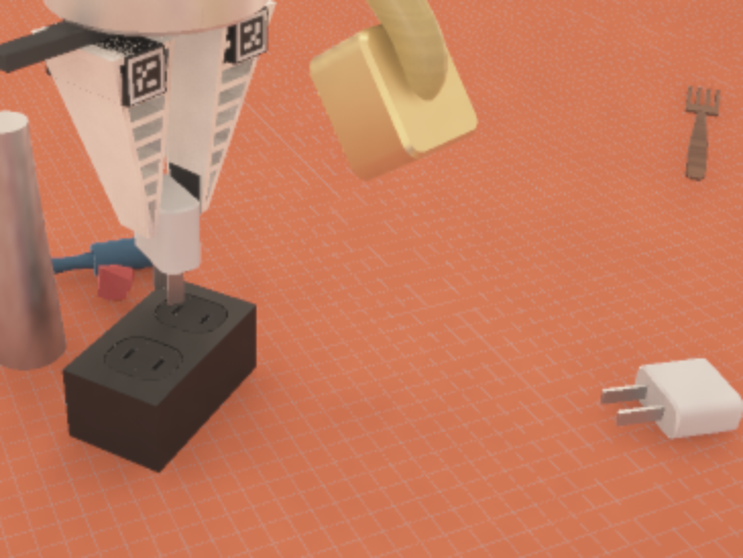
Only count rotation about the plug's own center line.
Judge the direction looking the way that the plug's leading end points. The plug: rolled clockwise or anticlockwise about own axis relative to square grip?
clockwise
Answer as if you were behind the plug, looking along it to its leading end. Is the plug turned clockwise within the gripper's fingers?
yes
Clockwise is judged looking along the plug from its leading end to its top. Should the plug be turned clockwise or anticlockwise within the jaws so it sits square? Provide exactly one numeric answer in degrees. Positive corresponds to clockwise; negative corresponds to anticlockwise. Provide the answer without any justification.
18
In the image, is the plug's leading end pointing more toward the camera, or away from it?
away
